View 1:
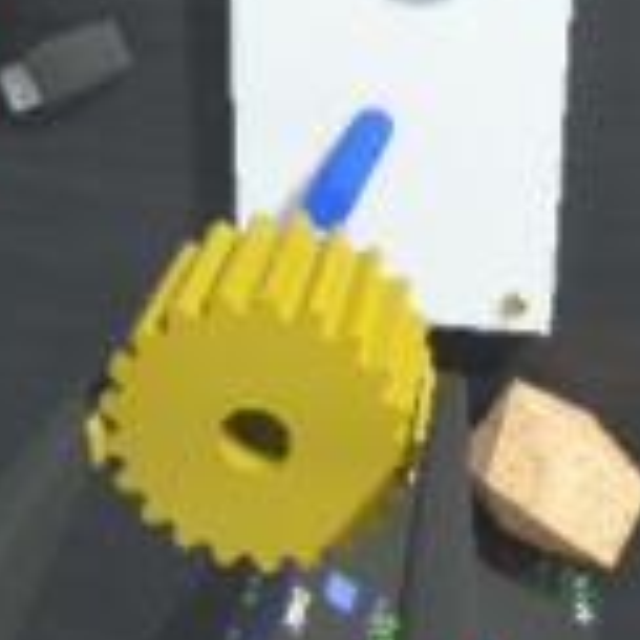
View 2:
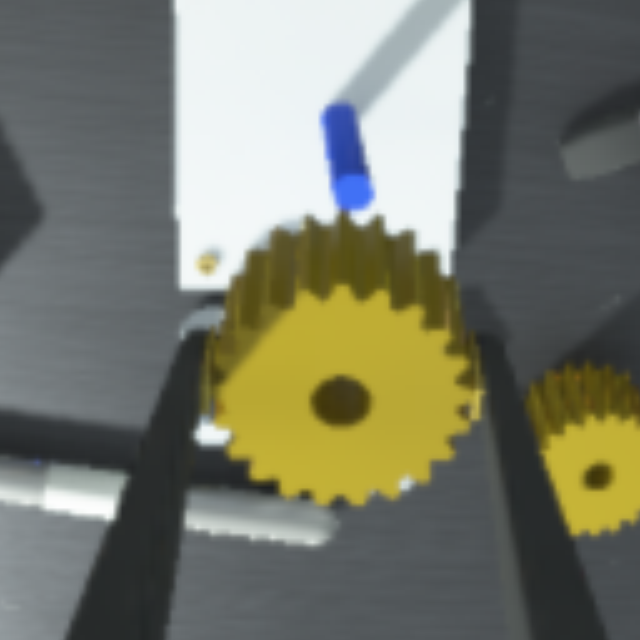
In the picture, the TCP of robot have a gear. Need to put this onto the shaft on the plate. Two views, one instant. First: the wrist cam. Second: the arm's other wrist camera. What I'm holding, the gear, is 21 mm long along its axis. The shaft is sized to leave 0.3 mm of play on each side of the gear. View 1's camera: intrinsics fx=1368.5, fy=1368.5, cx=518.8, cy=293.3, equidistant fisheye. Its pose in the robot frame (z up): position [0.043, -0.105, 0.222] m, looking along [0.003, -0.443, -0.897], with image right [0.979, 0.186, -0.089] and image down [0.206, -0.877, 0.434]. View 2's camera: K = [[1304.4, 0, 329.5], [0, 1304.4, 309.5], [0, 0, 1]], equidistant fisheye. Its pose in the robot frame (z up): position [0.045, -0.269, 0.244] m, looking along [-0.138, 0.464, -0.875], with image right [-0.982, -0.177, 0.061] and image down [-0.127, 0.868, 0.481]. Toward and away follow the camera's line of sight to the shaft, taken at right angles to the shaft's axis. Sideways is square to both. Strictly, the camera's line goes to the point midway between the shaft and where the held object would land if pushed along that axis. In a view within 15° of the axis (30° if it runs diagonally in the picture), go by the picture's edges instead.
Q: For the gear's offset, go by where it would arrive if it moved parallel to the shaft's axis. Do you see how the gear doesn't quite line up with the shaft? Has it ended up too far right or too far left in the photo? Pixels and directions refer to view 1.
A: It's ended up too far right.

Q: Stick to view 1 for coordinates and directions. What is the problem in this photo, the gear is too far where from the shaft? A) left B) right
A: B

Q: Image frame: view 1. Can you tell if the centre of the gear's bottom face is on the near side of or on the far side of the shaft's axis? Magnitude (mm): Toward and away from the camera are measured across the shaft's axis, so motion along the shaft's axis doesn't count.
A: Near side, 2.5 mm

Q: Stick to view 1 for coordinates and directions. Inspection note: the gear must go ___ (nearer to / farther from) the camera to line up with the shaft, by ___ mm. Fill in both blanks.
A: Farther from, 2.5 mm

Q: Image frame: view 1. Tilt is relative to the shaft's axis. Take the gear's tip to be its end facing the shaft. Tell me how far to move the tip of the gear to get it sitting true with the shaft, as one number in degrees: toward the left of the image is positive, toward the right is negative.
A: -4°

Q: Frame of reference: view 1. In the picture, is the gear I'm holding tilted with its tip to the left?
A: Yes
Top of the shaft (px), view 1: (325, 208)
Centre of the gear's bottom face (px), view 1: (288, 343)
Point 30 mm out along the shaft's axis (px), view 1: (273, 300)
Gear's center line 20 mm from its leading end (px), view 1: (257, 433)
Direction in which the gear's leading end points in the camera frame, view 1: [0.01, -0.43, 0.90]
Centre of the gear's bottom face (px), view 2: (342, 316)
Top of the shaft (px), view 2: (353, 193)
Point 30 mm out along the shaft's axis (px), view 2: (369, 276)
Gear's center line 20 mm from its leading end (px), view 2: (341, 395)
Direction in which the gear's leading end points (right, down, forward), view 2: [0.02, -0.49, 0.87]
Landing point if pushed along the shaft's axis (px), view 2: (325, 196)
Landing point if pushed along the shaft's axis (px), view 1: (357, 207)

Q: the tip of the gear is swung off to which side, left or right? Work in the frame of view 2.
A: right

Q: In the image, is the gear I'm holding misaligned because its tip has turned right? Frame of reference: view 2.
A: Yes
